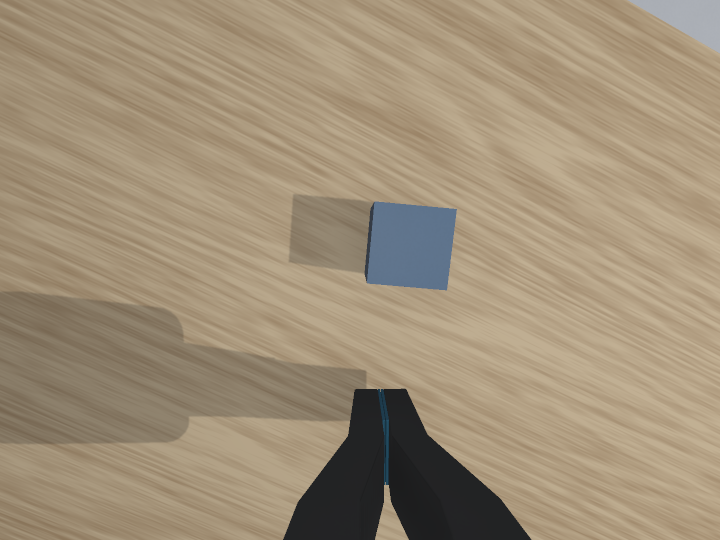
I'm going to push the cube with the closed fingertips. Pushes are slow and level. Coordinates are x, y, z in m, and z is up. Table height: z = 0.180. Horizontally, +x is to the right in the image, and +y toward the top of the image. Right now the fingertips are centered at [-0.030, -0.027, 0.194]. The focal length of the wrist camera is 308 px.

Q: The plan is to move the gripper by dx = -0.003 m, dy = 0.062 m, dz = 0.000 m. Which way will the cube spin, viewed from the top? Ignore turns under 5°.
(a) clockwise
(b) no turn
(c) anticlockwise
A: a

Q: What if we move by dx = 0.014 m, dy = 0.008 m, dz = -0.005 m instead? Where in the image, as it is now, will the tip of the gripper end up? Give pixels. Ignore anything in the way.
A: [412, 391]

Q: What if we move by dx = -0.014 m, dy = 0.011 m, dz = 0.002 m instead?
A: [347, 392]
